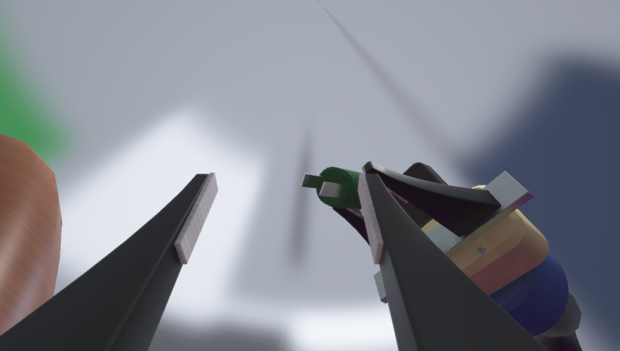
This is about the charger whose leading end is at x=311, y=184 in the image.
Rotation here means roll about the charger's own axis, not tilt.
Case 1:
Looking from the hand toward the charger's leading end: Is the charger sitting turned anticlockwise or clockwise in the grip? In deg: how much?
29° clockwise
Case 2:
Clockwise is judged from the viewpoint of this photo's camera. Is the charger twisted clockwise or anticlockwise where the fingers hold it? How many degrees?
29° anticlockwise
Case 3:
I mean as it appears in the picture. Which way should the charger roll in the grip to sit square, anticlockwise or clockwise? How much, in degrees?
29° clockwise
